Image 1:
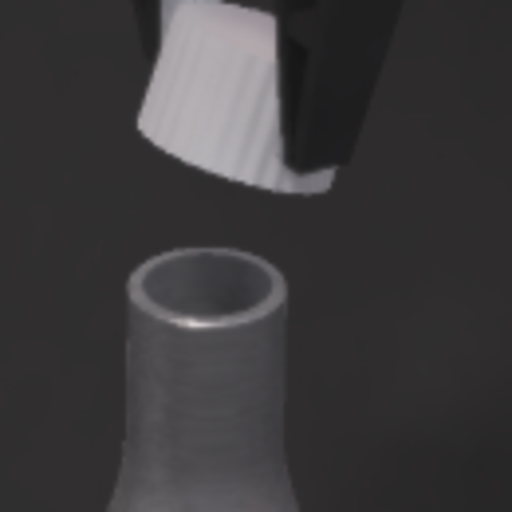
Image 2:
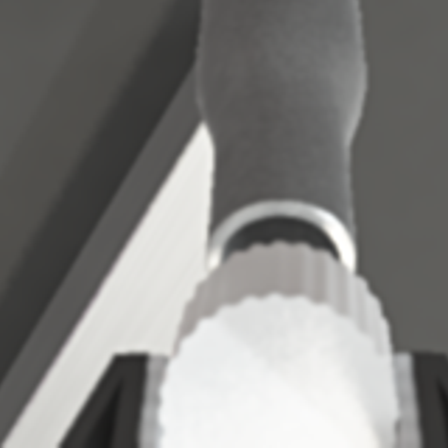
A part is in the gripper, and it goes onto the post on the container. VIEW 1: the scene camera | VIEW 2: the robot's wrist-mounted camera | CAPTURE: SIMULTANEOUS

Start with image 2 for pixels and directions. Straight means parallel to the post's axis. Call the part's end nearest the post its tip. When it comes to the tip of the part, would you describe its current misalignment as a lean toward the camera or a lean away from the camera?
Away
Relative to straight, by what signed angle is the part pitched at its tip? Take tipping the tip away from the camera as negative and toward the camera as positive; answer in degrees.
-22°
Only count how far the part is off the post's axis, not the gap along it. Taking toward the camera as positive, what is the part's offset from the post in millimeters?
3.0 mm
